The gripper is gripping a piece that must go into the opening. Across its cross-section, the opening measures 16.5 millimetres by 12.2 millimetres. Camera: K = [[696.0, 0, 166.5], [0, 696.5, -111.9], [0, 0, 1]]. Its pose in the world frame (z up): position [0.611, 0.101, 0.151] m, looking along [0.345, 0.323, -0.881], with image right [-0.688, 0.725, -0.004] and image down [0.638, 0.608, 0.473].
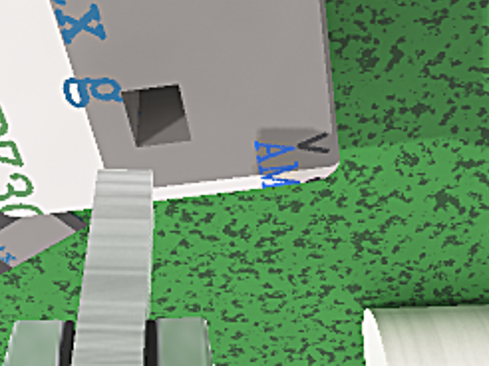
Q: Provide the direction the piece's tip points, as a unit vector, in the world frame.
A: [-0.02, 0.01, -1.00]

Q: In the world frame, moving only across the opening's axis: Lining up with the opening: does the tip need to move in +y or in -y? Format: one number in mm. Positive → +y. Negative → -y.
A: 4

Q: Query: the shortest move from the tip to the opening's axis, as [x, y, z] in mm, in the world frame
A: [-3.6, 4.0, 0.0]

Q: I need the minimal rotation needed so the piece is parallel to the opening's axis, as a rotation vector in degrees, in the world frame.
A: [-1, -1, 0]

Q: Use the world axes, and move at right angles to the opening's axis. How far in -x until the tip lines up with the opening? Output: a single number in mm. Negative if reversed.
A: 4

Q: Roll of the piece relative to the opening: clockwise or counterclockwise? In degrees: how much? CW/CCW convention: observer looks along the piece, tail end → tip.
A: 10 deg clockwise

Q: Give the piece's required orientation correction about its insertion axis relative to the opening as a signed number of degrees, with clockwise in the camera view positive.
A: -10°

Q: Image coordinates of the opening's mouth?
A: (156, 116)

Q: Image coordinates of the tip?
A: (126, 193)

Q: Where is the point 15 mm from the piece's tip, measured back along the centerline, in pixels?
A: (119, 270)

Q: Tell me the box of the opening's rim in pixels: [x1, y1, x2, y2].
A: [120, 84, 191, 147]

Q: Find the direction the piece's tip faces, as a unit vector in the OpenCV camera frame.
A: [0.02, -0.48, 0.88]

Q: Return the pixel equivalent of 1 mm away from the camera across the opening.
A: 3.4

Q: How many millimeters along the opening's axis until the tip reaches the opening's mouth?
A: 19 mm

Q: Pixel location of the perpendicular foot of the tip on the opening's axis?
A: (155, 193)

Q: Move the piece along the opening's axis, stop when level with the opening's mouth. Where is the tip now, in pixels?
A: (131, 116)

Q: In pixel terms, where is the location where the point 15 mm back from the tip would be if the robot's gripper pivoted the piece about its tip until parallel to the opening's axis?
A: (121, 269)

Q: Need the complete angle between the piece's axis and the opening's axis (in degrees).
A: 1

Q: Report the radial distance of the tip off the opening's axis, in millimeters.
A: 5
